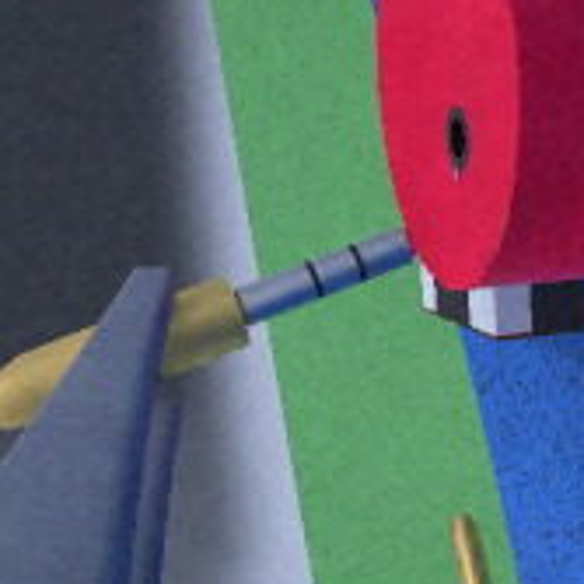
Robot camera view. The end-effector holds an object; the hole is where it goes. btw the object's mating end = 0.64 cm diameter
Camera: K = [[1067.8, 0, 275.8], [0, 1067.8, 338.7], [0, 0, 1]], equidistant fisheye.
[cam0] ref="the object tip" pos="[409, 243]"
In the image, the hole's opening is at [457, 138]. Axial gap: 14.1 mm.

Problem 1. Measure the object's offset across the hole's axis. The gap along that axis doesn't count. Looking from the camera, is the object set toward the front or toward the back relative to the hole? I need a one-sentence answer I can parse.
It is set toward the front.
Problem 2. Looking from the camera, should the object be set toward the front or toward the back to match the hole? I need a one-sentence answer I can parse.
It should be set toward the back.
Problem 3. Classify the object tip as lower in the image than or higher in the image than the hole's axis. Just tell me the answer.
lower
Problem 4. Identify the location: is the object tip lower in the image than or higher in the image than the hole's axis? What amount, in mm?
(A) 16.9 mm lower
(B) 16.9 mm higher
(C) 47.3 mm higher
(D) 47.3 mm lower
A
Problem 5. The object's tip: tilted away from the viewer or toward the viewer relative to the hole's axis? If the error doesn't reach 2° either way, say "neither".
neither
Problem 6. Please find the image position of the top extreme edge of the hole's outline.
[455, 118]
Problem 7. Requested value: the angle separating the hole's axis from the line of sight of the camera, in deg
70.3°
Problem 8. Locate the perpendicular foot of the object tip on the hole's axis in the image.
[380, 144]
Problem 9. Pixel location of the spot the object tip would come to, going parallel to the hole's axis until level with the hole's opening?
[491, 235]
